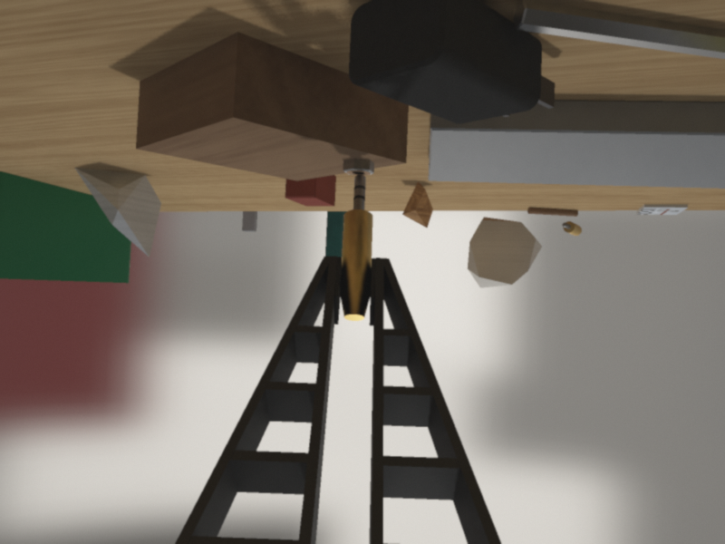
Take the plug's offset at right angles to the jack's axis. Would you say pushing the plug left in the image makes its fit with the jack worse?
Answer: No
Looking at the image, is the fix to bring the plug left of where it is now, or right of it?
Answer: The fix is to bring it left.
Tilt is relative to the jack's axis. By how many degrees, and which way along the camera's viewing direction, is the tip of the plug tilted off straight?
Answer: 21° away from the camera
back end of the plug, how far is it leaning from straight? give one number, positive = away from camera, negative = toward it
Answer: -21°
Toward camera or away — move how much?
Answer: 3 mm toward the camera.
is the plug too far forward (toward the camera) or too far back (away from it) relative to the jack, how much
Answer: too far back, 3 mm
